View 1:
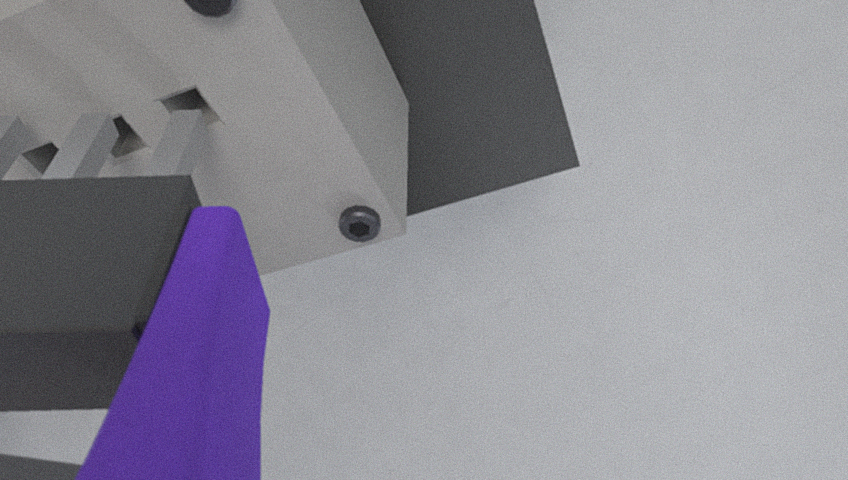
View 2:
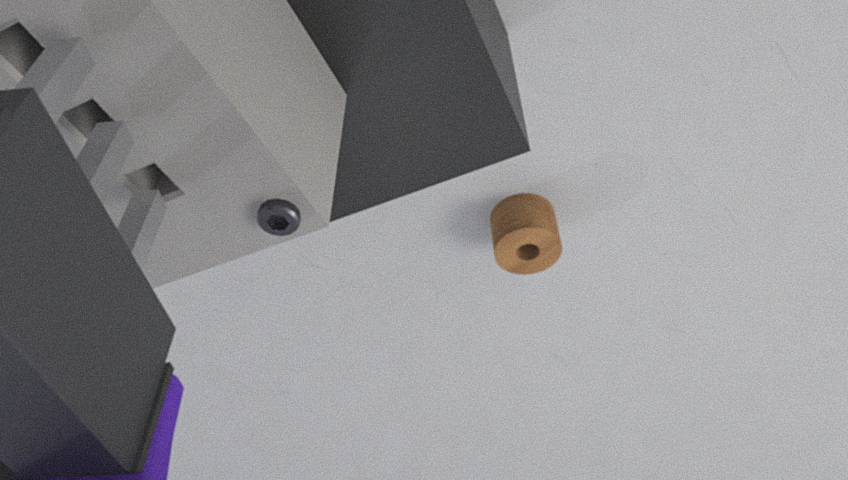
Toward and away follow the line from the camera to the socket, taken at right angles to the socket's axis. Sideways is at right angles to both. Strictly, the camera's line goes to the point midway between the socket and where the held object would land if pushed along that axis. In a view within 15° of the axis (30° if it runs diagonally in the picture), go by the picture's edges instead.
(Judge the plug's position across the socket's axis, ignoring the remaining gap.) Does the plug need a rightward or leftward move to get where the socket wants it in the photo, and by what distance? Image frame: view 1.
Rightward, 3 mm
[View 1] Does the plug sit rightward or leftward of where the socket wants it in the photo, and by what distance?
Leftward, 3 mm
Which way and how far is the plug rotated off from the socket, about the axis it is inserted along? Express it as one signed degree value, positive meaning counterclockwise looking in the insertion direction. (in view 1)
-19°
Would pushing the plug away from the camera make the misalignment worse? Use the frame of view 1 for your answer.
No
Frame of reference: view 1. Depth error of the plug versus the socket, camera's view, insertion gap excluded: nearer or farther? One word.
nearer
